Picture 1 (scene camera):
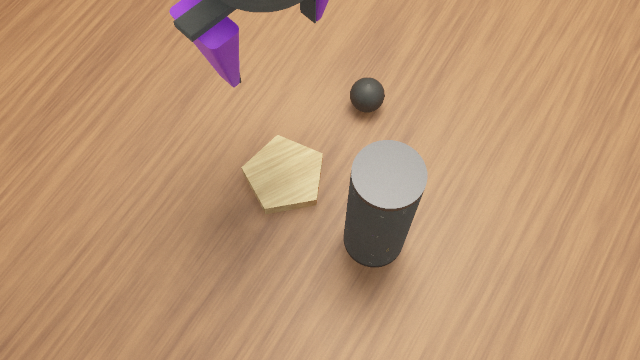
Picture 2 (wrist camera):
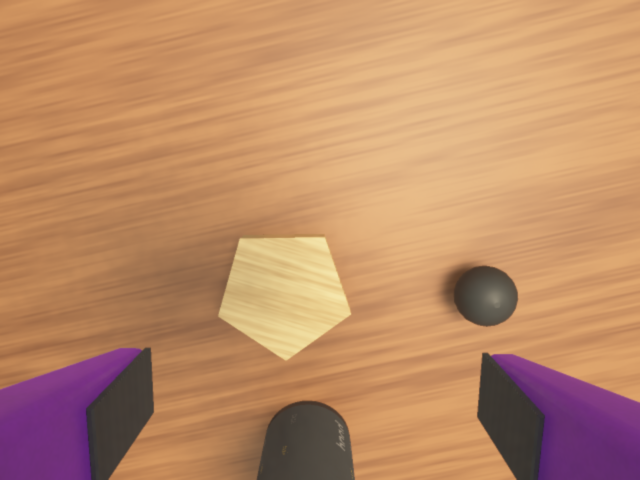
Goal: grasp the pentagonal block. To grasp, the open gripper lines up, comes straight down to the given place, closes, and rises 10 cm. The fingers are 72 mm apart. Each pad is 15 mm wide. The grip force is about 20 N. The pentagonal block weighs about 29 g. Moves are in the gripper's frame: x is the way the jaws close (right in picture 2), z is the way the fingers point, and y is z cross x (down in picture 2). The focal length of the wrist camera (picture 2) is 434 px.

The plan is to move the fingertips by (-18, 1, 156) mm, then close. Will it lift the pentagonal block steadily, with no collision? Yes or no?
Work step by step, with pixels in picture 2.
Open fingertips: (224, 250) and (349, 252)
Their height above the table: 3 mm
Way in: clear.
The fingers overlap it by 10 mm from their tips.
Width at the pads: 56 mm
Once gripped, the pads press on it about 20° from head-on.
Weight: about 29 g
Center of mass: (284, 291), 22 mm horizontally from the middle of where it's gripped
The pads can hold that.
Answer: Yes

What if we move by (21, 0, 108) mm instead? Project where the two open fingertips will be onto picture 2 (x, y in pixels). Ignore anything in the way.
(285, 268) and (440, 271)

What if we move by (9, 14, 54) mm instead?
(239, 344) and (445, 347)

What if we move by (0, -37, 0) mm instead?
(144, 213) and (492, 218)

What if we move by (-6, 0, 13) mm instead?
(149, 355) and (438, 359)

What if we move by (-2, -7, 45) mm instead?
(197, 291) and (422, 294)
